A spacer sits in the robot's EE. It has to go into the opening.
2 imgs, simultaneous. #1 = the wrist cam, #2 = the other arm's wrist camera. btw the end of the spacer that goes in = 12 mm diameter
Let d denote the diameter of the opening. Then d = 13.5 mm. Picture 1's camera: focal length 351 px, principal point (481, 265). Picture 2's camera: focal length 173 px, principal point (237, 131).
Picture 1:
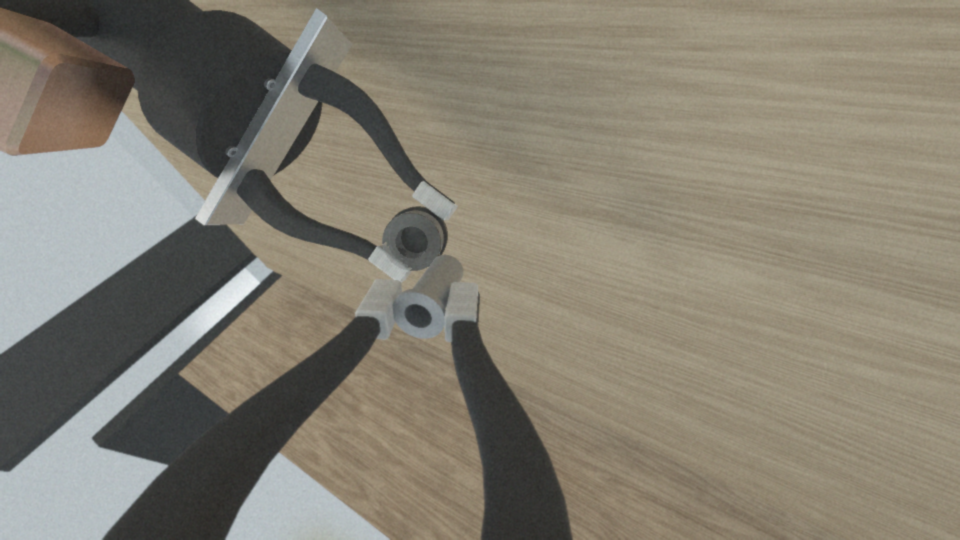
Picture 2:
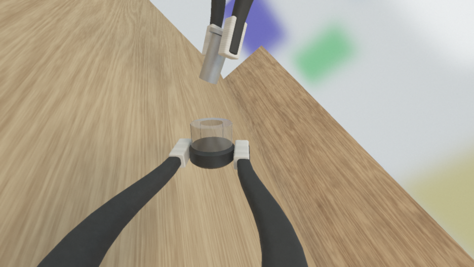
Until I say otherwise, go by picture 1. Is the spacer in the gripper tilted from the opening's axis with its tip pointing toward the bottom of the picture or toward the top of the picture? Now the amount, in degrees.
up, 15.0°
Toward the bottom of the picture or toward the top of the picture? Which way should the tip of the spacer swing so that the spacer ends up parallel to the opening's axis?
down
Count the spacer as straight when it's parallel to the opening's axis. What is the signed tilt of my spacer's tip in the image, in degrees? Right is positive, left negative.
14.1°
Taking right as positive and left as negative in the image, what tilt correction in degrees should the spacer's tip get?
-14.1°
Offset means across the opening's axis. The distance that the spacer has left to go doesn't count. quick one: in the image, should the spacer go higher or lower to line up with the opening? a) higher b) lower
a
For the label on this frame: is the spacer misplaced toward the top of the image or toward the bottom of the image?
Bottom
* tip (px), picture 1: (447, 269)
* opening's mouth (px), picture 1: (411, 242)
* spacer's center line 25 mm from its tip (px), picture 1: (422, 309)
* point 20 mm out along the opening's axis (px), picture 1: (402, 251)
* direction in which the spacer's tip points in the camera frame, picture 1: [0.21, -0.46, 0.86]
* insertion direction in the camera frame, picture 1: [-0.03, -0.22, 0.98]
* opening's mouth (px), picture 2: (211, 122)
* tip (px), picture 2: (208, 80)
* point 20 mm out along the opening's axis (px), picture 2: (210, 87)
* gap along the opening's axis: 23.2 mm
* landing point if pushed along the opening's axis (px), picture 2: (209, 115)
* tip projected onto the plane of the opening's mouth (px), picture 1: (450, 257)
